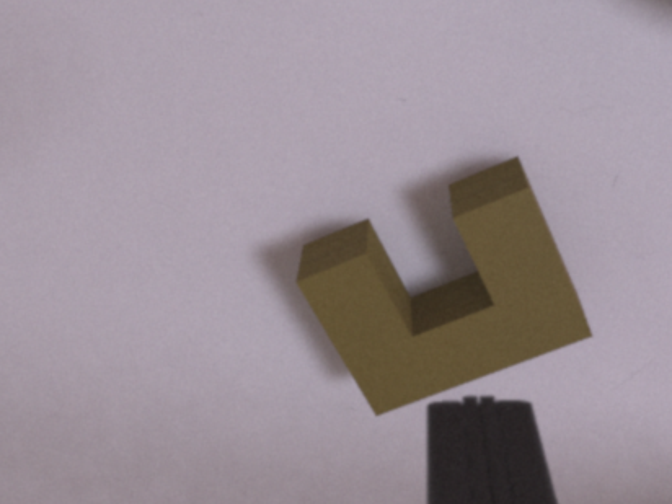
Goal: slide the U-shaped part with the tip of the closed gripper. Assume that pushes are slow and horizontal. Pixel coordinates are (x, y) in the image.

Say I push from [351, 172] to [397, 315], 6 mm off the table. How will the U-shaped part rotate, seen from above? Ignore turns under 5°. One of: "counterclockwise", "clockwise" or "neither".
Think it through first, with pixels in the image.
In the image, it goes mostly down.
The center of mass is at [449, 297]. Projected to the push's height, it's at [448, 286].
The push's line passes left of the center of mass.
Pushing down, left of the center of mass, turns it counterclockwise.
Answer: counterclockwise
